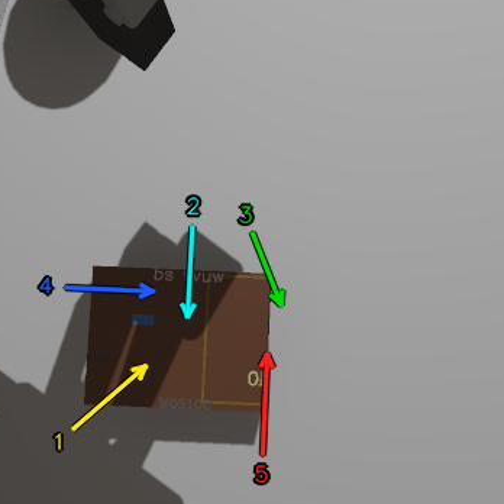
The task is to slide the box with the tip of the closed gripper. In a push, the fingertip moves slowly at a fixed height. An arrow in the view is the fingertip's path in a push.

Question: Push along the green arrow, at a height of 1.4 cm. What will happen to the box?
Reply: It slides, and turns clockwise by about 25° (seen from above).
